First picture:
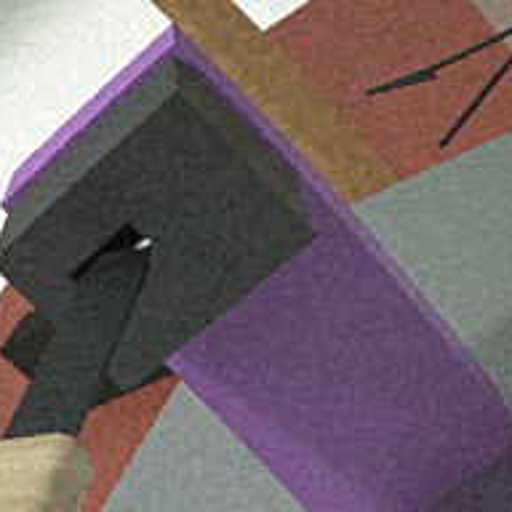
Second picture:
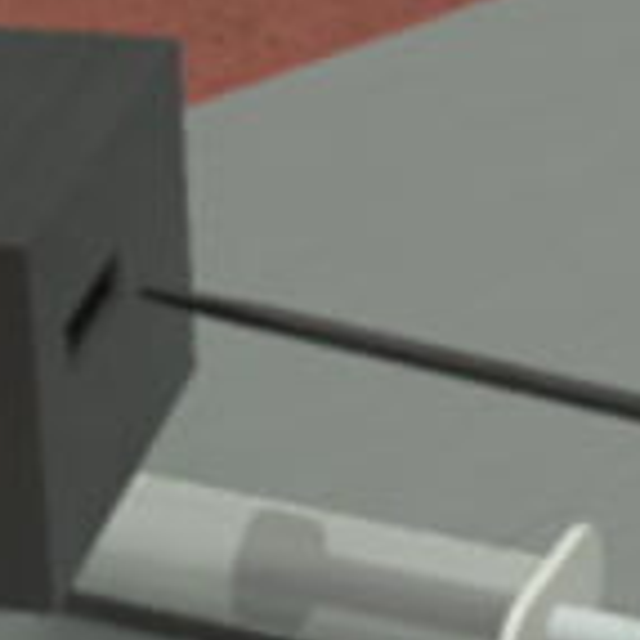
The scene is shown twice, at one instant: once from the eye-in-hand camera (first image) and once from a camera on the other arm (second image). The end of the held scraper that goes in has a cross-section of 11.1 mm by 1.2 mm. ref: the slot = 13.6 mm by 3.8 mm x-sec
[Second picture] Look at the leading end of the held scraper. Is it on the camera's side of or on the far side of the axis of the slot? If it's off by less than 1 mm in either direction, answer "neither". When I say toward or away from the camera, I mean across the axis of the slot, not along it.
far side
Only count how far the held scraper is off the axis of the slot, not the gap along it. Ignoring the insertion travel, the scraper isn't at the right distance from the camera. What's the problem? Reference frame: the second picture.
It's too far from the camera.
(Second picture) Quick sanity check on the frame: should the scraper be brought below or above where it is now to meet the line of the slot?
Below
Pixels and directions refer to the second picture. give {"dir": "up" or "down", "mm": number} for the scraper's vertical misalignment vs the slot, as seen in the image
{"dir": "up", "mm": 2.0}
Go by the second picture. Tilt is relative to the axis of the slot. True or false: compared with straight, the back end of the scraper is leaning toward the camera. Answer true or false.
true
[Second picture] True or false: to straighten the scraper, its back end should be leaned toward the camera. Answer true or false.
false
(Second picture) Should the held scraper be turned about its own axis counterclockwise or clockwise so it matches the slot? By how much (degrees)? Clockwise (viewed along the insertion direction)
counterclockwise, 25.2 degrees
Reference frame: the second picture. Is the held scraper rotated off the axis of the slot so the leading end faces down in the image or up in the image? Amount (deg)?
up, 7.8 degrees
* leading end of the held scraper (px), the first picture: (125, 251)
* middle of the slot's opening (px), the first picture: (107, 258)
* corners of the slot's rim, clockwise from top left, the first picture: (69, 277), (128, 224), (145, 240), (86, 292)
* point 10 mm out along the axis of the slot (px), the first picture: (104, 279)
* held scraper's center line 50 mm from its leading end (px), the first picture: (36, 442)
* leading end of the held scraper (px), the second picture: (165, 293)
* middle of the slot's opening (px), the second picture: (94, 312)
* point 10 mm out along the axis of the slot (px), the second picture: (214, 322)
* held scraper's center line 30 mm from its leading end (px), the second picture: (491, 372)
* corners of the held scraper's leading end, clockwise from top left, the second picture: (139, 288), (191, 291), (190, 298), (137, 295)
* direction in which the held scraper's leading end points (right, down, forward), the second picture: [-0.89, -0.21, 0.41]
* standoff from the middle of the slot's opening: 4.7 mm
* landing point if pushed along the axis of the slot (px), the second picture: (110, 289)
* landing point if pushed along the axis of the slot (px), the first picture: (126, 242)
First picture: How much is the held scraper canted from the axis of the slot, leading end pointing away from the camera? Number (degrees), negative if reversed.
-13.2
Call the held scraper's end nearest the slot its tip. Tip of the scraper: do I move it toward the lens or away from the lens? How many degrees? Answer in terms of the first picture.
Away from the lens, 13.2°
